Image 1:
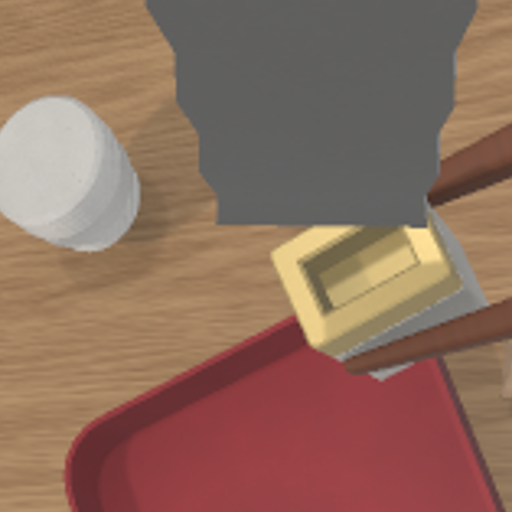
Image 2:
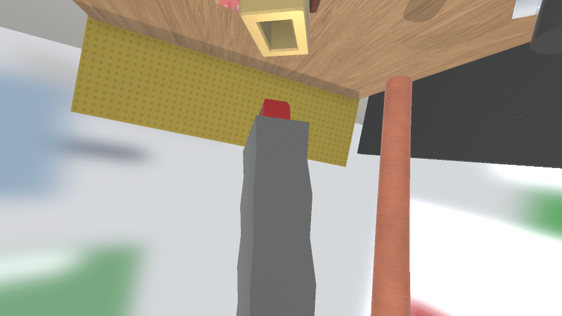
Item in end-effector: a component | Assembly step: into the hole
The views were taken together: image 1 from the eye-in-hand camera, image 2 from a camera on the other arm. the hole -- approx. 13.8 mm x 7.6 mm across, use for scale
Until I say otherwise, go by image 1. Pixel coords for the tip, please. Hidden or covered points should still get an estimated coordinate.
[323, 200]
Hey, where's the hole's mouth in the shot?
[357, 262]
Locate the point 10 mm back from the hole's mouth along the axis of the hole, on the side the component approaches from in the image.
[335, 244]
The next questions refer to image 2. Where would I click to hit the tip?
[271, 111]
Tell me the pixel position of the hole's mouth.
[279, 37]
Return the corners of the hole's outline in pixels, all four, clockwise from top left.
[258, 23], [290, 20], [296, 49], [271, 51]
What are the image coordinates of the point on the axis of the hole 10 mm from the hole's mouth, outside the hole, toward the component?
[279, 75]
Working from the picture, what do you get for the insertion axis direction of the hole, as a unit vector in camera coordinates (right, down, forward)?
[0.01, -1.00, -0.02]
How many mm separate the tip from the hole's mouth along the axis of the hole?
19.9 mm
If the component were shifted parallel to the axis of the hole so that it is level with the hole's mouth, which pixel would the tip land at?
[271, 32]
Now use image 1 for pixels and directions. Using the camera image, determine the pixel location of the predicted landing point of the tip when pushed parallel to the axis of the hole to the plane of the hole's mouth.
[369, 241]
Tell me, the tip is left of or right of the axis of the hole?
Right
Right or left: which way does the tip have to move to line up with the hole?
Left
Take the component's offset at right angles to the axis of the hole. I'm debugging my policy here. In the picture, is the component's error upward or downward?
Upward
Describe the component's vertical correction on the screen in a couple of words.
Move it down
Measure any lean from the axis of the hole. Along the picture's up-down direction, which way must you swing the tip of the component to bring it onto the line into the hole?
Upward
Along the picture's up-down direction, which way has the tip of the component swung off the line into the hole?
Downward
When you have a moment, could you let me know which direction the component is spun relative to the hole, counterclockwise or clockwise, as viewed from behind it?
Clockwise
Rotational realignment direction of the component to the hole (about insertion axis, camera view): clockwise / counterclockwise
counterclockwise
